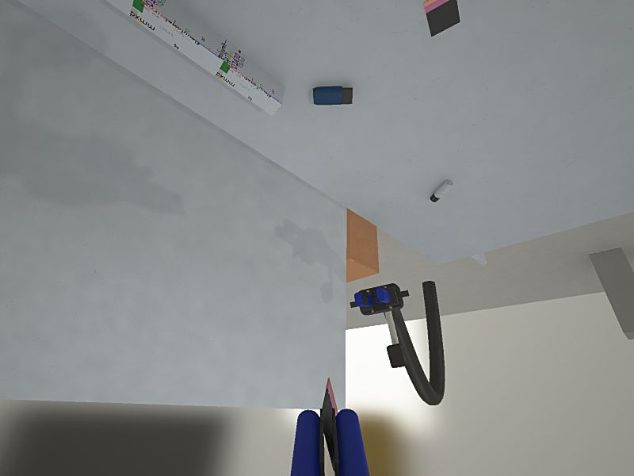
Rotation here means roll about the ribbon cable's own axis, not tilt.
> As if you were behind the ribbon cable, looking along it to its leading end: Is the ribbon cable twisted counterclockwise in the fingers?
yes

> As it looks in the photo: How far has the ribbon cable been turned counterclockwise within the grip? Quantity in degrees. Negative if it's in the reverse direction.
11.9

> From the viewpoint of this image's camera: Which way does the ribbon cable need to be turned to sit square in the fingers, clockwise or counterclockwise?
clockwise
